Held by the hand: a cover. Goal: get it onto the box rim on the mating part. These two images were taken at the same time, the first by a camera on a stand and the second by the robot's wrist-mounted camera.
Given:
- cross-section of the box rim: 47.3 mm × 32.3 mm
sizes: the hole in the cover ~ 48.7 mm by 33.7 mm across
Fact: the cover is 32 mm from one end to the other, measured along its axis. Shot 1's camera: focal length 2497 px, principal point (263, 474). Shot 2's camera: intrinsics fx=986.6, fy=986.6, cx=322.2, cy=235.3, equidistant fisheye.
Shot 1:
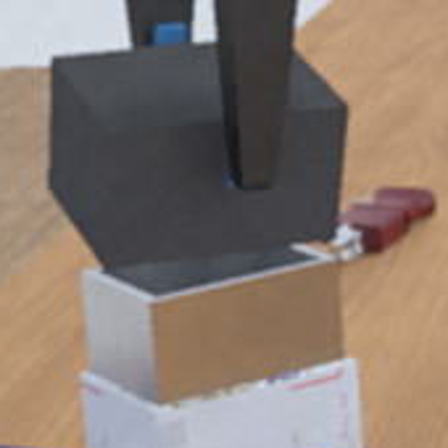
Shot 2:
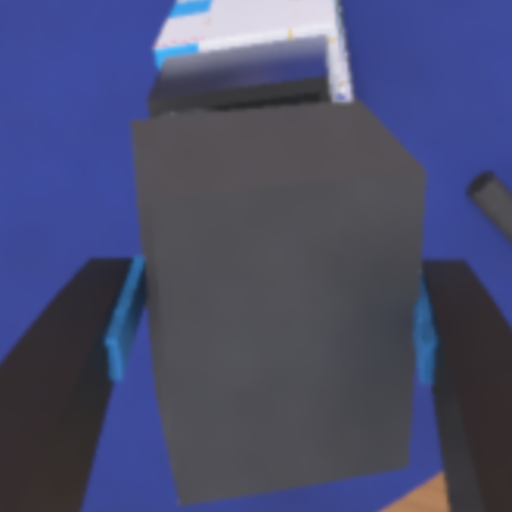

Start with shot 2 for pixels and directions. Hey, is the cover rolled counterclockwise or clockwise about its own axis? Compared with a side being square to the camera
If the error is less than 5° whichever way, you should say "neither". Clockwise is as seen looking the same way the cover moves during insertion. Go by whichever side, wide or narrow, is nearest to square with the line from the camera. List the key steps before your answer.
Across its leading end, its midline runs from (142, 266) to (356, 240)
Square to the camera, that would run from (151, 297) to (351, 209)
So it's rolled about 19° clockwise
So: clockwise

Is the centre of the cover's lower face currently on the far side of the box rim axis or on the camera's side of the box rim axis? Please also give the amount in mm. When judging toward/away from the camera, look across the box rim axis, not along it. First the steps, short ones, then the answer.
Shot 2: leading end at (251, 253), box rim at (258, 207)
Shot 1: leading end at (190, 215), box rim at (208, 264)
Let g be the gap along the axis, d the offset away from shot 2's camera, and s the offset to the right in shot 2
s ≈ -0.4 mm
In shot 2 it looks 8.1 mm out along the axis: 0.47 g + 0.88 d = 8.1
In shot 1 it looks 11.2 mm out along the axis: 0.96 g - 0.06 d - 0.26 s = 11.2
Solving: g = 11.7 mm, d = 2.9 mm
So: 2.9 mm to the far side

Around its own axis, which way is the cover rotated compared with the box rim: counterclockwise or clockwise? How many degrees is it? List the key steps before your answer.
Across its leading end, its midline runs from (142, 266) to (356, 240)
Matched to the box rim, that would run from (144, 280) to (355, 226)
So it's rolled about 9° clockwise
So: 9° clockwise

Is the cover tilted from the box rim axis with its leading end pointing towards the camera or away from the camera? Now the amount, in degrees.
5° away

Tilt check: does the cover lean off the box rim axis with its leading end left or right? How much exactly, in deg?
14° left

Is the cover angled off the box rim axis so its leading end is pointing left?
yes

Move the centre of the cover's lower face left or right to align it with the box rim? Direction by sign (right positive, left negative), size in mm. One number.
0.4
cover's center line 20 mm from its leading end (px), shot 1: (195, 131)
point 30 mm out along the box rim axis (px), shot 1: (197, 131)
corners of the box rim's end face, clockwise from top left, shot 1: (80, 271), (264, 230), (338, 258), (148, 302)
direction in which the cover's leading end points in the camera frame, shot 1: [-0.07, 0.84, 0.54]
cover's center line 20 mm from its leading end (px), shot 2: (276, 310)
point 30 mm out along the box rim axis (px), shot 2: (249, 296)
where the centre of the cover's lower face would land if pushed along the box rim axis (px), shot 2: (254, 221)
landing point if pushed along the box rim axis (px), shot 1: (195, 266)

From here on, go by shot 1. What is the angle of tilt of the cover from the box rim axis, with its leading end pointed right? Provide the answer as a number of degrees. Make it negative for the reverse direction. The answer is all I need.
-7

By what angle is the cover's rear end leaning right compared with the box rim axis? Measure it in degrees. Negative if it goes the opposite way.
7
